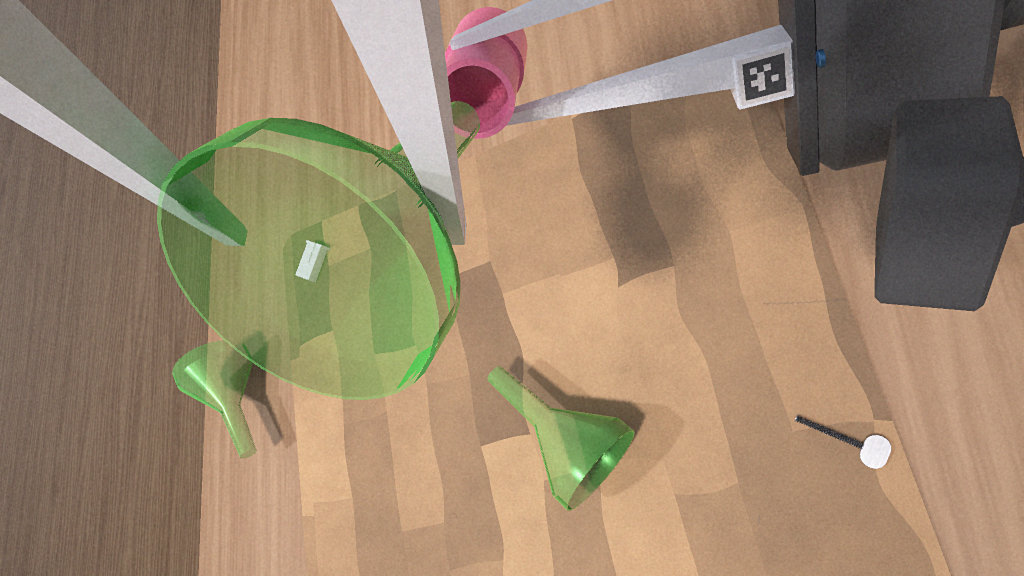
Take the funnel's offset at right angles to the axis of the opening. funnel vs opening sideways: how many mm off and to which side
2 mm, left

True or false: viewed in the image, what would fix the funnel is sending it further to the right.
True

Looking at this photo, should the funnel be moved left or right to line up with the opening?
It should be moved right.

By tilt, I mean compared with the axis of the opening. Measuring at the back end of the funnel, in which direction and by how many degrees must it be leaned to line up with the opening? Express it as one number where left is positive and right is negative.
-13°

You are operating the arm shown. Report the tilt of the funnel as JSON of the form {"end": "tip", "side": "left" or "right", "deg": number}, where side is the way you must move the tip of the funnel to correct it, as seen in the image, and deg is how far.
{"end": "tip", "side": "left", "deg": 13}

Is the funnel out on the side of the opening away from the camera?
No

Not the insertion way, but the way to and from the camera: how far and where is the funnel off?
5 mm too close to the camera

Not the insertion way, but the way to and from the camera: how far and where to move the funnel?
5 mm farther from the camera
